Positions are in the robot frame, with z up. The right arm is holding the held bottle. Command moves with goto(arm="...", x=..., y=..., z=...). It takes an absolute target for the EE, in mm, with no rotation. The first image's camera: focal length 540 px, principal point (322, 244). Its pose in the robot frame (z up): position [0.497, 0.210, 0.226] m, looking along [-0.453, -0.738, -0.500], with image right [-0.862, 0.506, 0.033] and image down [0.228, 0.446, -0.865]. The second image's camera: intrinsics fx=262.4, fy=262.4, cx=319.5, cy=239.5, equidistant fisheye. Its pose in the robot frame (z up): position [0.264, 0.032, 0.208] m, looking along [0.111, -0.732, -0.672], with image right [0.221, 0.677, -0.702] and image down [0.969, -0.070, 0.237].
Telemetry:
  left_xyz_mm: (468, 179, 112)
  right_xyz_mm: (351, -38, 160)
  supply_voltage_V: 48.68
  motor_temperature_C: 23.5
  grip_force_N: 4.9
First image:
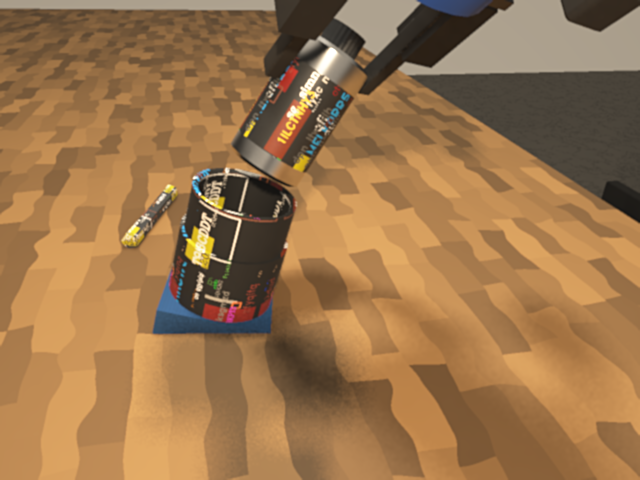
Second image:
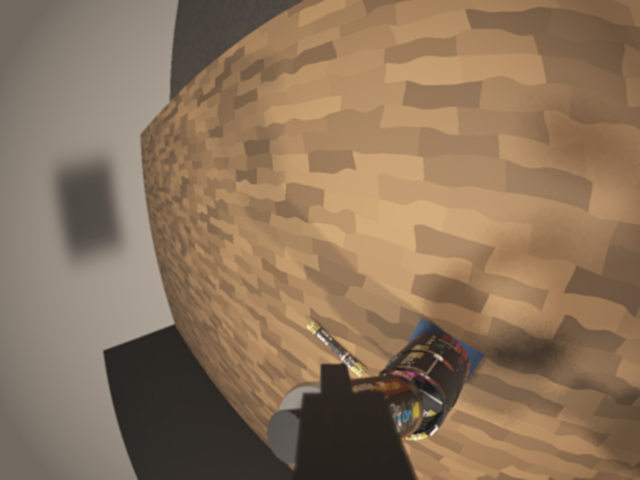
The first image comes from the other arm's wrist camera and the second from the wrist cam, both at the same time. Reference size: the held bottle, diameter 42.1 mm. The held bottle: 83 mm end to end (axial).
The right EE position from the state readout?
(351, -38, 160)
